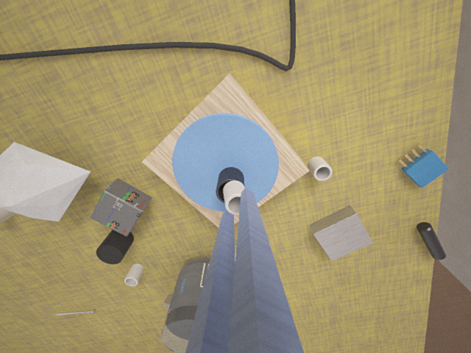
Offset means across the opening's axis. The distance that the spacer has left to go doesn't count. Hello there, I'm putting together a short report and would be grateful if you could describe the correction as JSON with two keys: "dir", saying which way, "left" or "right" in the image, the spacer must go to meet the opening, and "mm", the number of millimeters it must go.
{"dir": "left", "mm": 2}
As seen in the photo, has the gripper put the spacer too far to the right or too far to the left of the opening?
It has put it too far to the right.
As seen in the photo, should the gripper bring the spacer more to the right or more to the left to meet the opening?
It should bring it more to the left.
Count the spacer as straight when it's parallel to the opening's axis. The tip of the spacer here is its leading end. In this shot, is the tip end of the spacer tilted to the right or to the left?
It's tilted to the left.
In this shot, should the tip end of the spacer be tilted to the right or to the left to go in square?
It should be tilted to the right.
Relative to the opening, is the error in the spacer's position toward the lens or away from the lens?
Toward the lens
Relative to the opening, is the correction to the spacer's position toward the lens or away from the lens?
Away from the lens
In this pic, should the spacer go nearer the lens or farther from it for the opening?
Farther
